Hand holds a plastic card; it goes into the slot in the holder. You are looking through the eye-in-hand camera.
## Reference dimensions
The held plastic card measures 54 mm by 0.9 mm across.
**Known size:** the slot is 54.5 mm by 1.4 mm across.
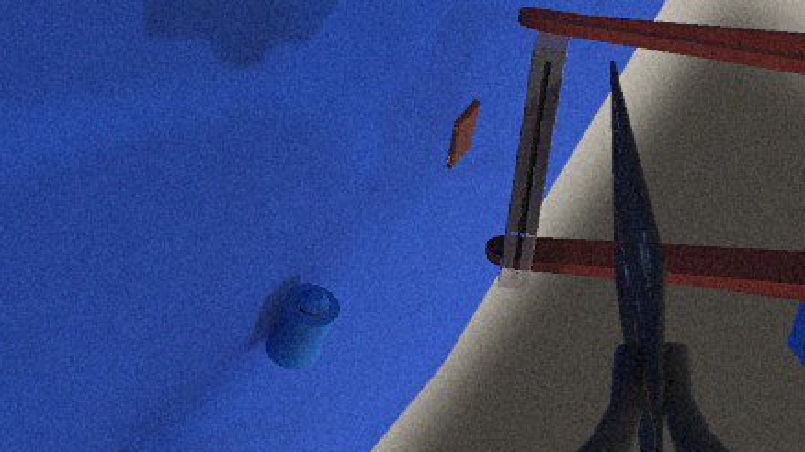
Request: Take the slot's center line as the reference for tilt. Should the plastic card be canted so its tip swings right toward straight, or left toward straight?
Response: Right

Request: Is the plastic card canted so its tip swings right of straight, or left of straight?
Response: Left

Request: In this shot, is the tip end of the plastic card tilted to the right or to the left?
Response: It's tilted to the left.

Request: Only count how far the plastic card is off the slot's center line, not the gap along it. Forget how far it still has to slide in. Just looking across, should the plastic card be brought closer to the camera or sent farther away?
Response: farther away

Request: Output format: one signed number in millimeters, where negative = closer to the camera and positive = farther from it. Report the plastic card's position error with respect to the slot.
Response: -4

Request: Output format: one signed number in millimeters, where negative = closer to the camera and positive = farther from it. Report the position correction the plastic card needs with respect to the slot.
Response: 4

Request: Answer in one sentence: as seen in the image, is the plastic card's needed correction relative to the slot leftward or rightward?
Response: Its needed correction is leftward.

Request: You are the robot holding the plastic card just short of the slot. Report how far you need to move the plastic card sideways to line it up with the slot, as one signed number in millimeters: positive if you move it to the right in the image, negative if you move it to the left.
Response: -19 mm

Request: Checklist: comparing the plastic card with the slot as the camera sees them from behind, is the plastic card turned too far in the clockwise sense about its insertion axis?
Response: No

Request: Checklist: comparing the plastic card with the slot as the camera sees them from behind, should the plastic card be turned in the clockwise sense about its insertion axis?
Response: Yes

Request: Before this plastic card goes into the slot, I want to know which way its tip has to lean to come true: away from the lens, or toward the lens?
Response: Away from the lens

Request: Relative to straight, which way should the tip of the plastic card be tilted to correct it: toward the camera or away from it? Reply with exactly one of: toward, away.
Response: away

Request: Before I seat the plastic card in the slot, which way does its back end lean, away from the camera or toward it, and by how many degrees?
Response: Away from the camera, by 5 degrees.
